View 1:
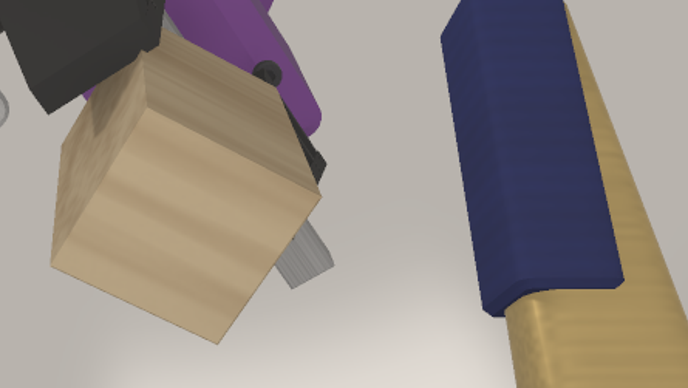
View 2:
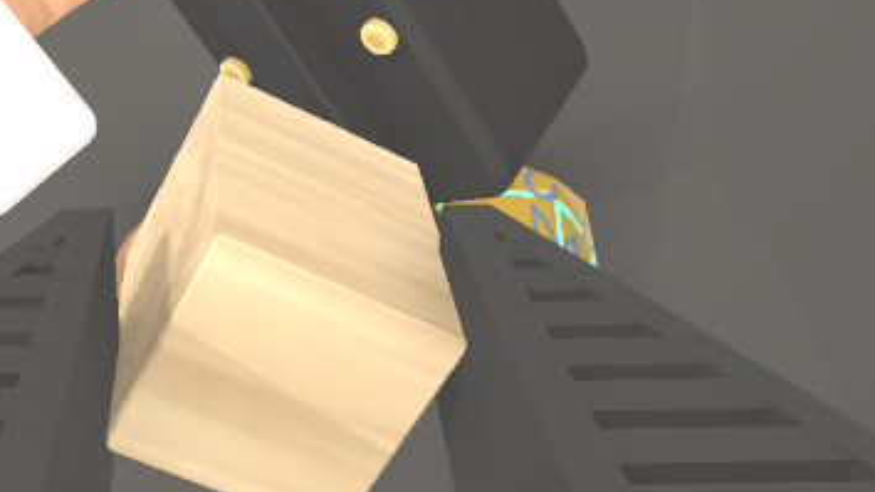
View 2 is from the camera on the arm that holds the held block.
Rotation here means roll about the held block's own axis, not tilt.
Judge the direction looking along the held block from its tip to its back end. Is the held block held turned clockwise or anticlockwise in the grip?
anticlockwise
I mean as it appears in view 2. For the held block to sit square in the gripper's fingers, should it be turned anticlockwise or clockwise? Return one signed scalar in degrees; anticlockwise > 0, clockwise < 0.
+27
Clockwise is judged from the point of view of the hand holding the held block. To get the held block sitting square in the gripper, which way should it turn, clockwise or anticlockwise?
anticlockwise
